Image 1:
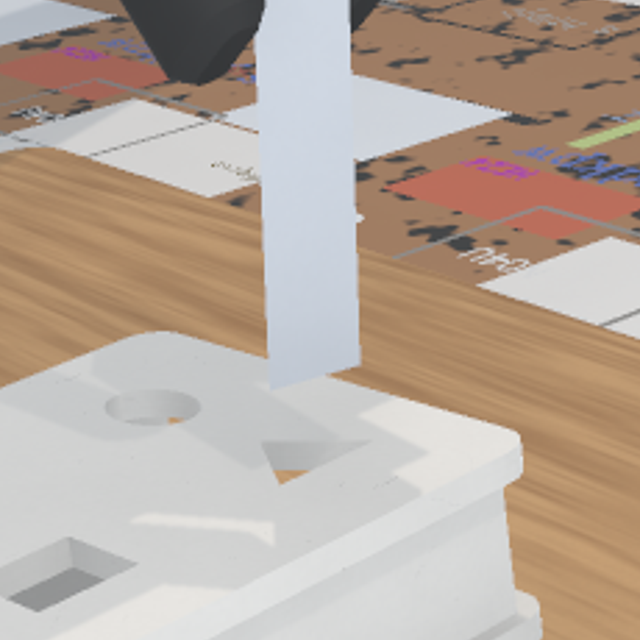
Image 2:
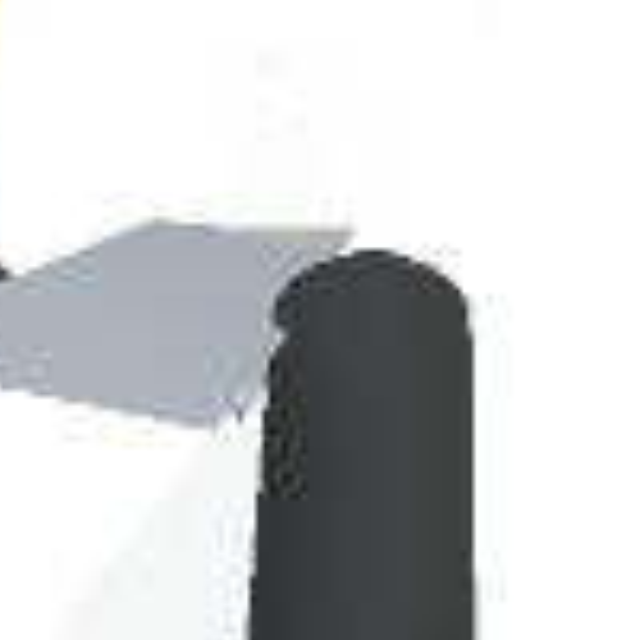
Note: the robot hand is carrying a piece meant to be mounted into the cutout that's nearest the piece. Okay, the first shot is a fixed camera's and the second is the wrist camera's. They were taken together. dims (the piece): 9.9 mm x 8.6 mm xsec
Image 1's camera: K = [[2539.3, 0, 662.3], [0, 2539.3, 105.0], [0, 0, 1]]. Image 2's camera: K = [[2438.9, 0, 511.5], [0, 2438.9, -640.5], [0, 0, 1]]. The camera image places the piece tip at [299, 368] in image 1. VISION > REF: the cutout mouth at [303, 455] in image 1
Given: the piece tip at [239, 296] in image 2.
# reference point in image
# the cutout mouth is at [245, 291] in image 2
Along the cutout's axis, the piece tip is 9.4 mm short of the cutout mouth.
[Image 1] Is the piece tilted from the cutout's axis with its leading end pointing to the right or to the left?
left
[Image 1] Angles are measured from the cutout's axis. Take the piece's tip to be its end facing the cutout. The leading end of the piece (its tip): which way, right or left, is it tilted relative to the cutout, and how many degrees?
Left, 5°
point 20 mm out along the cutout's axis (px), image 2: [222, 368]
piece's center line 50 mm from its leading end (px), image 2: [85, 431]
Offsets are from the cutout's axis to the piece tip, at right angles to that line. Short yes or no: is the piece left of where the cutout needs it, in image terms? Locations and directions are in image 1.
No
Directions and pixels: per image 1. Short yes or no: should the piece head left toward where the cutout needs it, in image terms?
Yes
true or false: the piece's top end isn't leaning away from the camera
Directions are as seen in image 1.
true
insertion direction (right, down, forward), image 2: [-0.05, 0.20, 0.98]
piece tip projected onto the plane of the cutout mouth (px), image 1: [312, 459]
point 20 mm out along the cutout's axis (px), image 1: [277, 260]
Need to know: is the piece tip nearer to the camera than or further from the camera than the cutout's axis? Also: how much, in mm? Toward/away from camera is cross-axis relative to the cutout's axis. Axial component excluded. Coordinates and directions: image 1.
nearer, 1 mm
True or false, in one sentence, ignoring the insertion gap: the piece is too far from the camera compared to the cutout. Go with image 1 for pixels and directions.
False, it is not too far from the camera.
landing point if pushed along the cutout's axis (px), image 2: [248, 265]
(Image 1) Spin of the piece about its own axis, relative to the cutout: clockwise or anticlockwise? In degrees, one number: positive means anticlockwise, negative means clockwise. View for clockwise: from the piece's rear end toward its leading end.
-10
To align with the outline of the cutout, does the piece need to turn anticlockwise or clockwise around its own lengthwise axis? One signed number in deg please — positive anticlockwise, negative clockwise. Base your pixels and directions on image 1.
+10
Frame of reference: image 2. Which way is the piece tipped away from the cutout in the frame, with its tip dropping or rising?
dropping
